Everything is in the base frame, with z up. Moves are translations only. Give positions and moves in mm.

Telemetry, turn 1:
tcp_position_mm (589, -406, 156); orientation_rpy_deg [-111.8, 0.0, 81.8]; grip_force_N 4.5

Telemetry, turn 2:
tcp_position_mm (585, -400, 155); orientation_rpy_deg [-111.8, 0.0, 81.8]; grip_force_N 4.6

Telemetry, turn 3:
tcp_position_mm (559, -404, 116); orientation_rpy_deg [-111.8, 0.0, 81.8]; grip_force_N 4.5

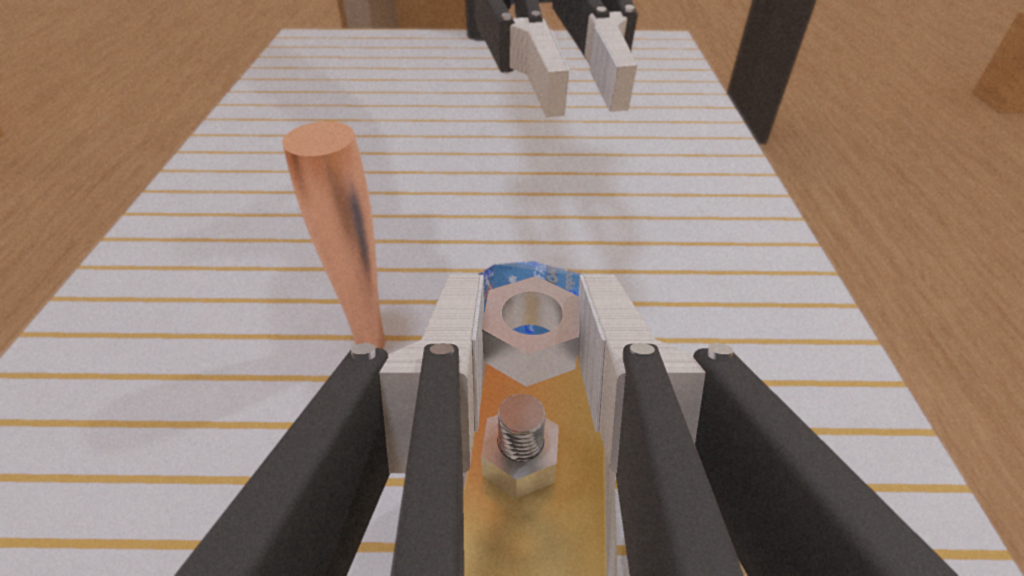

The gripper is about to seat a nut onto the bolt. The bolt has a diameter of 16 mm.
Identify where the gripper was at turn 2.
(585, -400, 155)
